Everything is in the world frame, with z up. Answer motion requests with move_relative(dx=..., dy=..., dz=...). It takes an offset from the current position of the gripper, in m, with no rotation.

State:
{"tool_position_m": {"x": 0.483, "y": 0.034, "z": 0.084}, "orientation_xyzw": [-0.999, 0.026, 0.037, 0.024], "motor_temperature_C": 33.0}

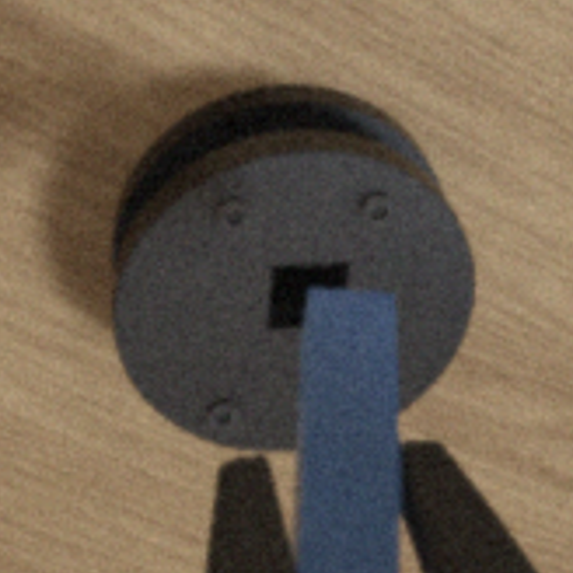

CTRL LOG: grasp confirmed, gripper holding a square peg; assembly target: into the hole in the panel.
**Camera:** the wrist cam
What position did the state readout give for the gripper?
{"x": 0.483, "y": 0.034, "z": 0.084}
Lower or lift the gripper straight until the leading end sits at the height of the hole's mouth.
move_relative(dx=0.000, dy=0.000, dz=-0.033)
